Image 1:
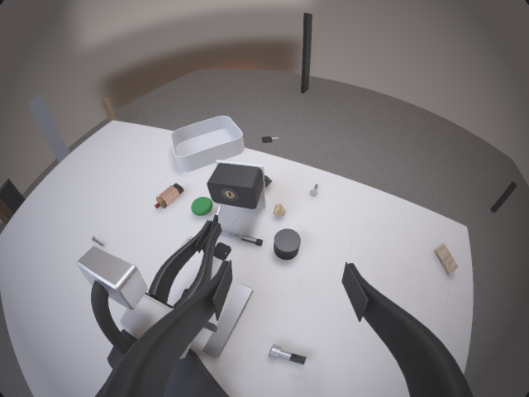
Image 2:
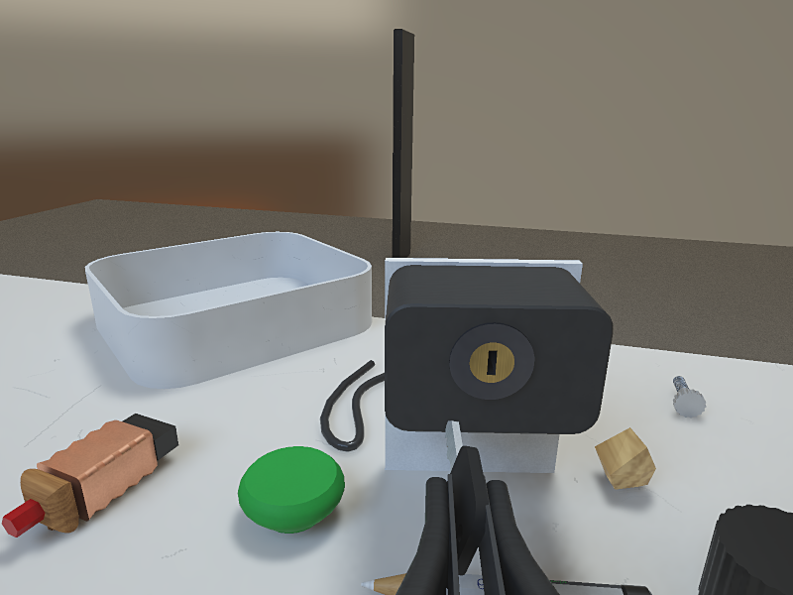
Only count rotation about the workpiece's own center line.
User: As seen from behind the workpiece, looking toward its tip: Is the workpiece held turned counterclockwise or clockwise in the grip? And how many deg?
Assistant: clockwise, 14°
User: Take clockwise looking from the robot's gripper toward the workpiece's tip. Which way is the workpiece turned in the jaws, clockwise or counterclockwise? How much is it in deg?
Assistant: clockwise, 14°
